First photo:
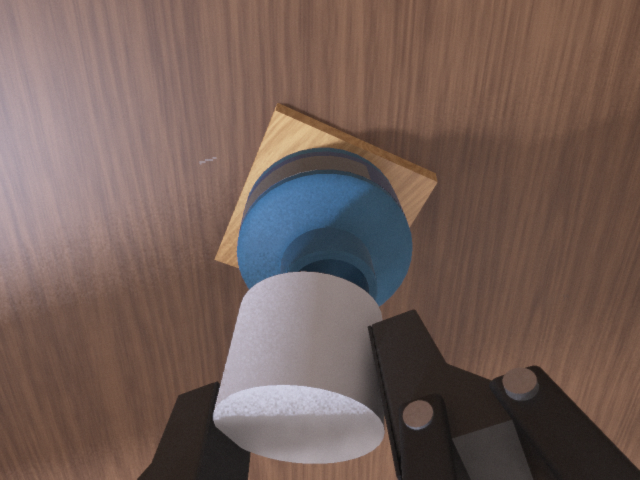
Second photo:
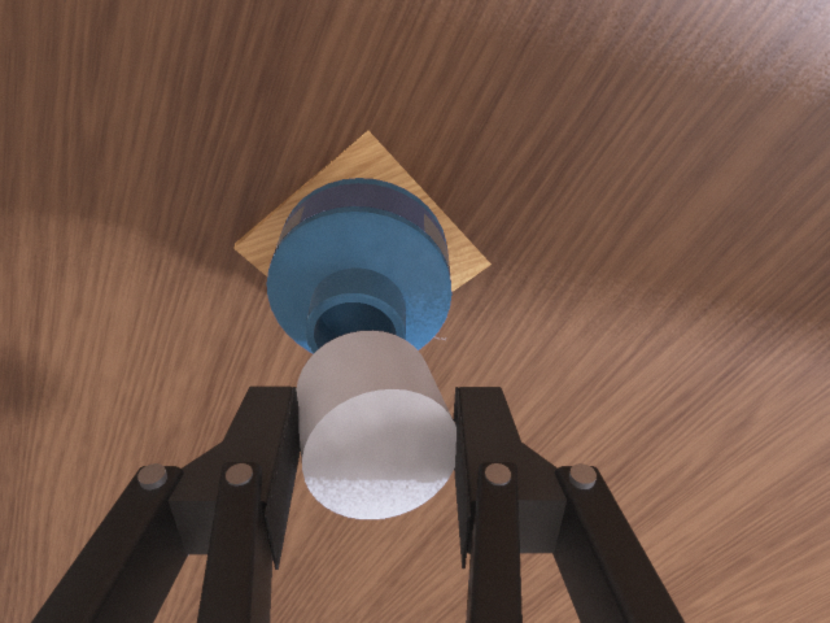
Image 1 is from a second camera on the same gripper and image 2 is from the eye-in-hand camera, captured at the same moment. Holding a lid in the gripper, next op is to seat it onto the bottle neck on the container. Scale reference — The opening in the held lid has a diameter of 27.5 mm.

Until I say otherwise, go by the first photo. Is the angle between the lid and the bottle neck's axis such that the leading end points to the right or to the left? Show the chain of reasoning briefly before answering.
Leading end at (310, 318)
20 mm back along its center line: (301, 400)
If it were straight, that would be at (313, 385)
The difference has a component of 13.1 px to the left
At about 5.12 px/mm, that's 13.1 / 5.12 = 2.6 mm
Its back end leans asin(2.6 / 20) = 7° that way, so its leading end points to the right
Answer: right
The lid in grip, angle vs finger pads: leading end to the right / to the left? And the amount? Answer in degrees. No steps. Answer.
right, 12 degrees
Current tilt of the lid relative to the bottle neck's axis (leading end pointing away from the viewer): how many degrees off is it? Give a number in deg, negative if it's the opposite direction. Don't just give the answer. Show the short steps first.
Leading end at (310, 318)
20 mm back along its center line: (301, 400)
If it were straight, that would be at (313, 385)
The difference has a component of 17.1 px away from the viewer
At about 3.63 px/mm, that's 17.1 / 3.63 = 4.7 mm
Its back end leans asin(4.7 / 20) = 14° that way, so its leading end points toward the viewer
Answer: -14
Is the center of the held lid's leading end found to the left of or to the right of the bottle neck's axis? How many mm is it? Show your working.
Leading end at (310, 318), bottle neck at (328, 293)
Gap along the axis ≈ 14.6 mm
Pushed straight on, it lands at (309, 282)
Its miss has a component of 18.3 px to the left
Scale that way ≈ 3.89 px/mm
Offset = 18.3 / 3.89 = 4.7 mm
Answer: left, 4.7 mm
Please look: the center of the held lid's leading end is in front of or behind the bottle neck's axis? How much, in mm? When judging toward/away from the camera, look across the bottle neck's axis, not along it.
in front, 3.8 mm
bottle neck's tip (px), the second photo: (355, 336)
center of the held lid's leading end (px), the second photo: (364, 390)
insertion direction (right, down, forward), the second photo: [-0.02, -0.58, 0.81]
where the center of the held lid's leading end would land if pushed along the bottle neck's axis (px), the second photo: (367, 352)
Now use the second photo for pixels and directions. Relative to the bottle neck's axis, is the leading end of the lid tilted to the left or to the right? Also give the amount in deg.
left, 11 degrees
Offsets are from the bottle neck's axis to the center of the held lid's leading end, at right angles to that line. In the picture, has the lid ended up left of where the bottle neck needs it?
No
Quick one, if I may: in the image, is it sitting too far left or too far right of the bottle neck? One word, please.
right
